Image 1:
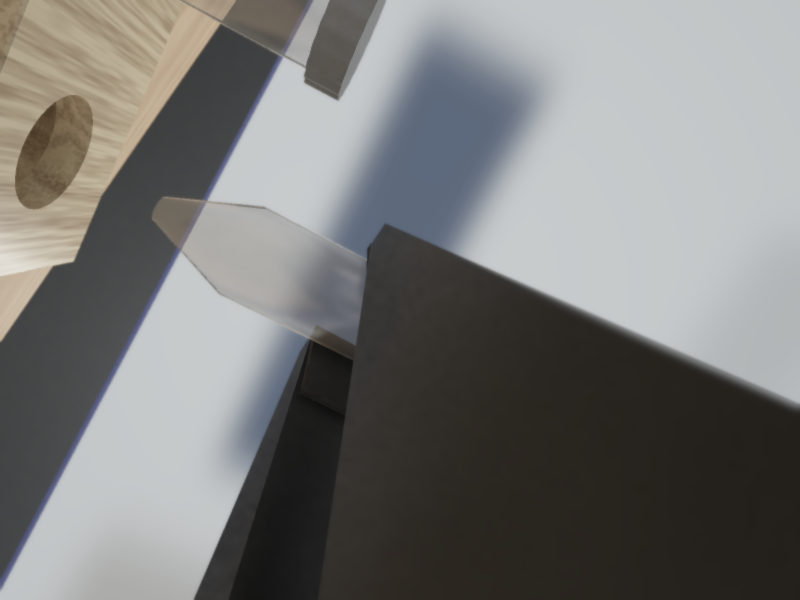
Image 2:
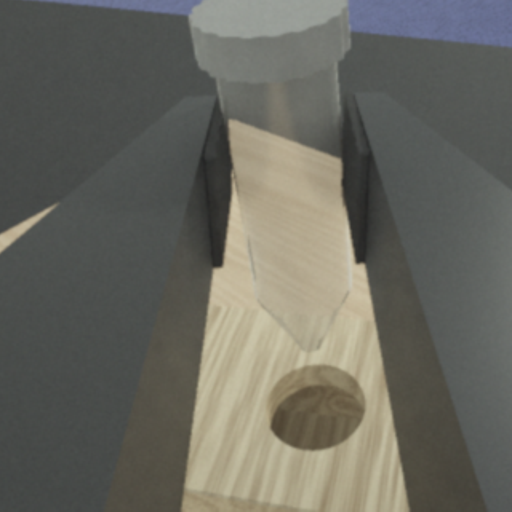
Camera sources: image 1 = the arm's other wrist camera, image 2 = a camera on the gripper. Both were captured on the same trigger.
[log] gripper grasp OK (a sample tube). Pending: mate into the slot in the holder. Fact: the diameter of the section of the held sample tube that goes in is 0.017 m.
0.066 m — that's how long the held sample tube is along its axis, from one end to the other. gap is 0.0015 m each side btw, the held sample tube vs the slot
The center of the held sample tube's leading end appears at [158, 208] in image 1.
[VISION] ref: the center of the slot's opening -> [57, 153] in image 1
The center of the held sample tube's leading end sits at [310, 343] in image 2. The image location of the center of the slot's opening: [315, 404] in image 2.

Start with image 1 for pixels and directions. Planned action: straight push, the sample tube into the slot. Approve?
Yes. It's lined up and straight, so push it straight in.
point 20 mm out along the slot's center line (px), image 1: [175, 209]
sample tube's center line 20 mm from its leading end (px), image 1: [268, 263]
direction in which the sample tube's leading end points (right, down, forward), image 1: [-0.88, -0.45, -0.14]
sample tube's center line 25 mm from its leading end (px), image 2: [297, 239]
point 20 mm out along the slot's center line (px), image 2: [304, 332]
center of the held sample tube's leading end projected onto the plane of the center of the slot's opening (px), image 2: [319, 406]
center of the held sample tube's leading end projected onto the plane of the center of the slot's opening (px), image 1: [54, 158]
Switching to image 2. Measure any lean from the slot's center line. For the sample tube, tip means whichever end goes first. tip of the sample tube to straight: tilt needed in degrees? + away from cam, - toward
-2°
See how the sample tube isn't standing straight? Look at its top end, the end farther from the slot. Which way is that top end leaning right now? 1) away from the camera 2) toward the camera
2
